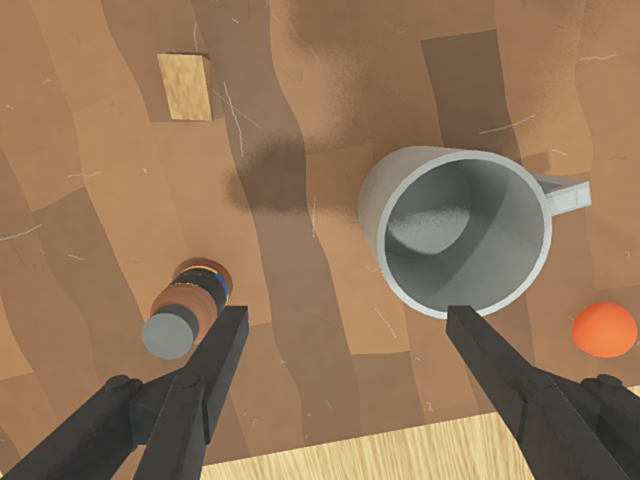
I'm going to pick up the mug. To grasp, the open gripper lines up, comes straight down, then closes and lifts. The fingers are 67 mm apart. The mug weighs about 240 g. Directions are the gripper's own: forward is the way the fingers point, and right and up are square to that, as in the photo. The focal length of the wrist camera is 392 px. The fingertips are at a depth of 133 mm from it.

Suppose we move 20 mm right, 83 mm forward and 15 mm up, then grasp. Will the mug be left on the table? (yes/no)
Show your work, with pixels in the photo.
Open fingertips: [311, 223] and [436, 223]
Their height above the table: 69 mm
Way in: clear.
The fingers overlap it by 26 mm from their tips.
Width at the pads: 4 mm
Once gripped, the pads press on it about 5° from head-on.
Weight: about 240 g
Center of mass: [441, 214], 45 mm horizontally from the middle of where it's gripped
The pads can hold that.
Answer: no
